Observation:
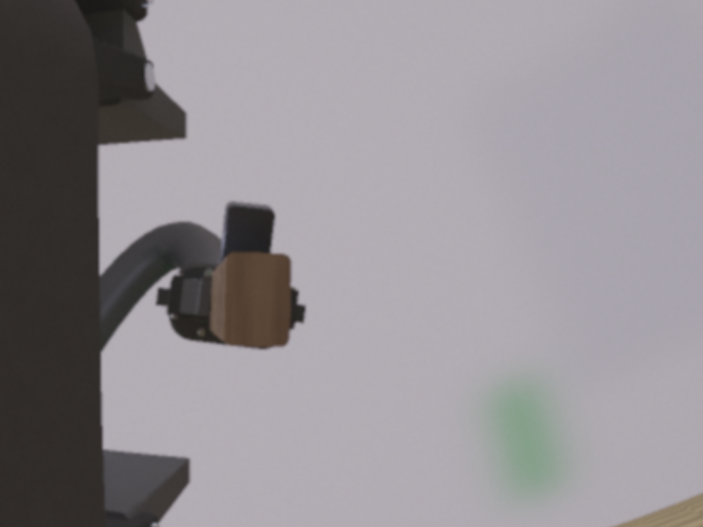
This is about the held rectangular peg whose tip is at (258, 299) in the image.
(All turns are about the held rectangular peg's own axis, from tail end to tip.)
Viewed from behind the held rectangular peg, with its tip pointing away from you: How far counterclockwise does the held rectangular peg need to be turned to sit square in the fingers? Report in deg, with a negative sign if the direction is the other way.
+6

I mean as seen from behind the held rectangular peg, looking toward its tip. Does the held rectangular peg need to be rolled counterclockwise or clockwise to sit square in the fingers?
counterclockwise

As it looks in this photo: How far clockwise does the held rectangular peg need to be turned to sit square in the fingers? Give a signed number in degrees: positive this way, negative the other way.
+6

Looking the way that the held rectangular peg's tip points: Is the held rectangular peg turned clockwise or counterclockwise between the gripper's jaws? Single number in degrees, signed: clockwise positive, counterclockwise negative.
+6
